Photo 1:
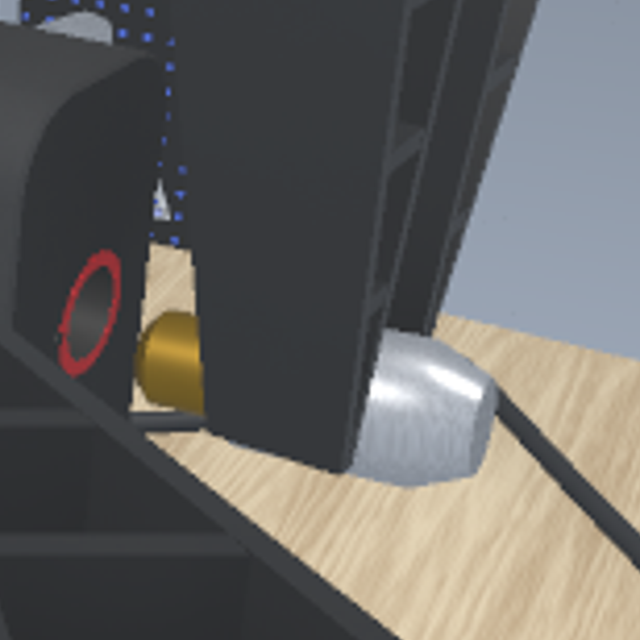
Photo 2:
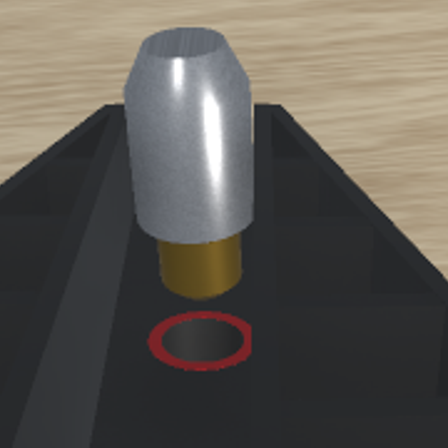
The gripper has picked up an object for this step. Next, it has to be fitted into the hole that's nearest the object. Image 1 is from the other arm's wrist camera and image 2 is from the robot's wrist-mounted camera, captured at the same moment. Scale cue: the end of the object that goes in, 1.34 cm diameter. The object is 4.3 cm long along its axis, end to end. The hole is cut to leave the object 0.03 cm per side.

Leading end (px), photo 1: x=148, y=353
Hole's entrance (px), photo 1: x=91, y=313
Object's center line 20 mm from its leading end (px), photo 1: x=294, y=385
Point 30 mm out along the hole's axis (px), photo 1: x=302, y=379
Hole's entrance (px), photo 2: x=202, y=339
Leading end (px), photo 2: x=202, y=283
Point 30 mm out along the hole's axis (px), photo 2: x=198, y=176
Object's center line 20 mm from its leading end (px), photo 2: x=193, y=178
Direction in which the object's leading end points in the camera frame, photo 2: [0.04, 0.91, 0.42]
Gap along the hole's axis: 9.0 mm
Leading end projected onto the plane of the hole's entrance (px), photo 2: x=203, y=329
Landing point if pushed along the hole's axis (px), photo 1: x=88, y=334
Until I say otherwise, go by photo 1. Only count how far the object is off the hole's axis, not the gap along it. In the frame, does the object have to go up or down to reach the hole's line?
It has to go up in the frame.
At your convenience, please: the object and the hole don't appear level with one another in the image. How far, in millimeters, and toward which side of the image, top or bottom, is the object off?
Toward the bottom, 3.0 mm
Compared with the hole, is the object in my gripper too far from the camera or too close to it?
It's too far from the camera.
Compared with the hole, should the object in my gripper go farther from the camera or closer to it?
It should go closer to the camera.
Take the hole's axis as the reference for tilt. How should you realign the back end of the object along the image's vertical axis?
Tilt it down
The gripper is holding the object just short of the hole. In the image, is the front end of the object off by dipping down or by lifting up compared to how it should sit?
down
